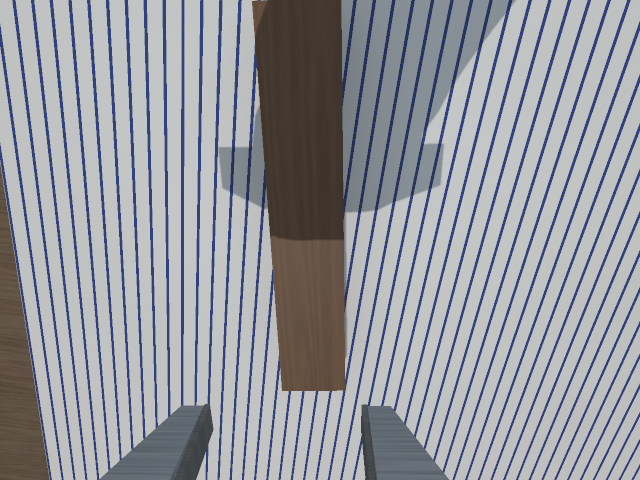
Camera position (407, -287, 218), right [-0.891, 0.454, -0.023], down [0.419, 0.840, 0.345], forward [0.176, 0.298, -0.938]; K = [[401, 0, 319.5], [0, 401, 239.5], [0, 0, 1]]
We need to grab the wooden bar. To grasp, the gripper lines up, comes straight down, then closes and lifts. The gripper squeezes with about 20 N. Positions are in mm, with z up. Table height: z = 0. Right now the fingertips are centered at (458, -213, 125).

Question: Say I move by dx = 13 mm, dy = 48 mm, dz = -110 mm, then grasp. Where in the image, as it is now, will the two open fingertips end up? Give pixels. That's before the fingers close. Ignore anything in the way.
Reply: (288, 340) and (362, 340)

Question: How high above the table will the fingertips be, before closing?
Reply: 15 mm

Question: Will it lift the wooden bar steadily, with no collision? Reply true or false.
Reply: false
